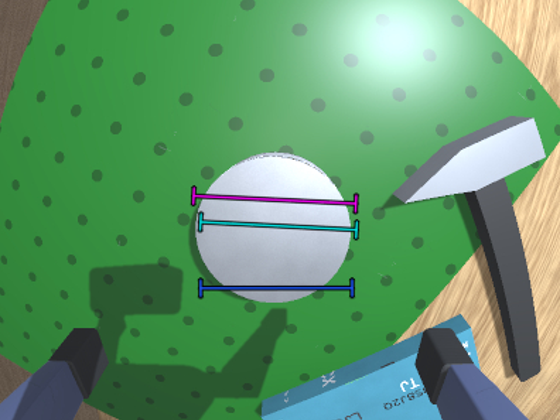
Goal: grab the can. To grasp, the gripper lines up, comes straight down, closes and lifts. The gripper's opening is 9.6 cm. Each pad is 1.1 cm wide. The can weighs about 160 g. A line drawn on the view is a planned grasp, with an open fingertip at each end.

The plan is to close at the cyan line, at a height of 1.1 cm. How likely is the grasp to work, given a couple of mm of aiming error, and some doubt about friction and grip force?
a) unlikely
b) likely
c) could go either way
b
